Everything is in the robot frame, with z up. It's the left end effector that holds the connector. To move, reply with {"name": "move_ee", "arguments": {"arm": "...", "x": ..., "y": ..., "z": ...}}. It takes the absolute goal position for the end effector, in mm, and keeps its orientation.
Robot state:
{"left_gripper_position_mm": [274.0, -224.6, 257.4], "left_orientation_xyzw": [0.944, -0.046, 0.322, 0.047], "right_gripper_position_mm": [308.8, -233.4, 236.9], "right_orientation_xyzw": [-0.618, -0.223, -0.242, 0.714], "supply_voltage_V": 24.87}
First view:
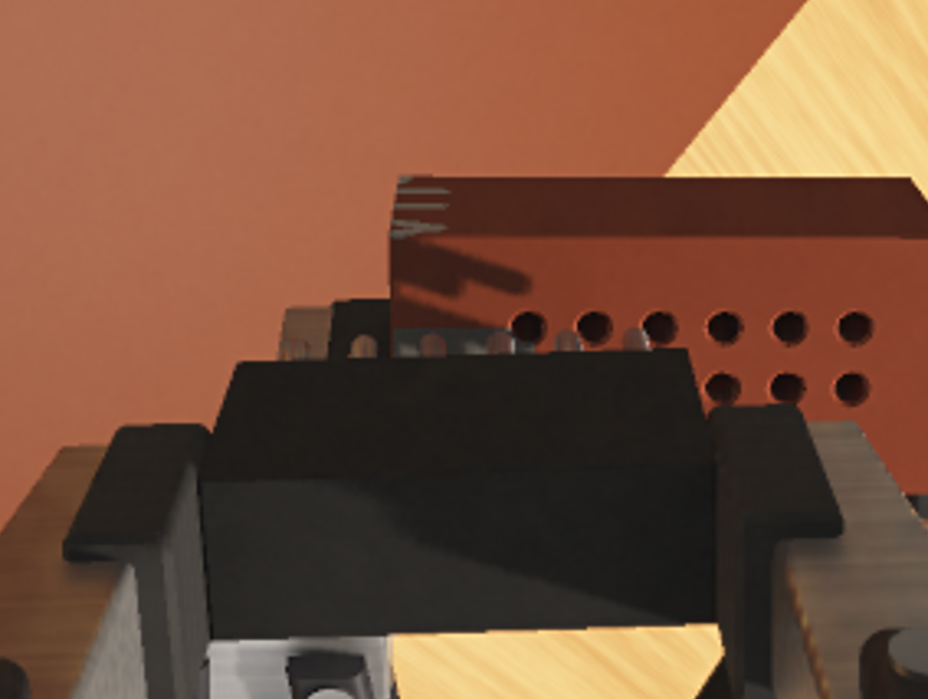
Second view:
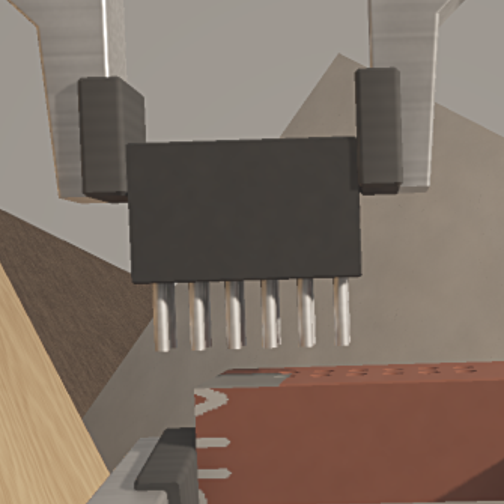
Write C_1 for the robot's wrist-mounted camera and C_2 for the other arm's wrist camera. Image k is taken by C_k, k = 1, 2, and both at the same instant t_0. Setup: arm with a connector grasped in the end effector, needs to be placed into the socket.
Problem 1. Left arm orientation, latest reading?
[0.944, -0.046, 0.322, 0.047]

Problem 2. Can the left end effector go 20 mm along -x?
{"name": "move_ee", "arguments": {"arm": "left", "x": 254.0, "y": -224.6, "z": 257.4}}
